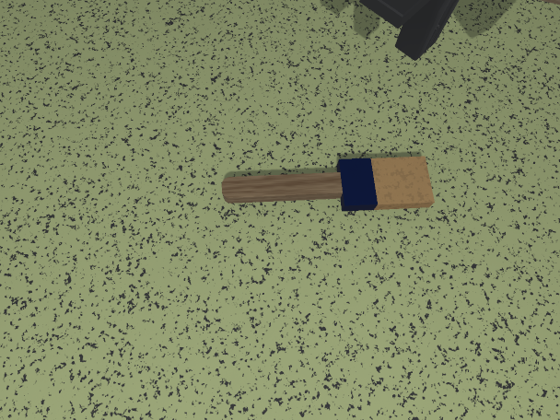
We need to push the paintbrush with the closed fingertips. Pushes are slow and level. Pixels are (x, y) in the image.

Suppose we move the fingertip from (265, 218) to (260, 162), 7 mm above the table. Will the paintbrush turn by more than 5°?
Yes
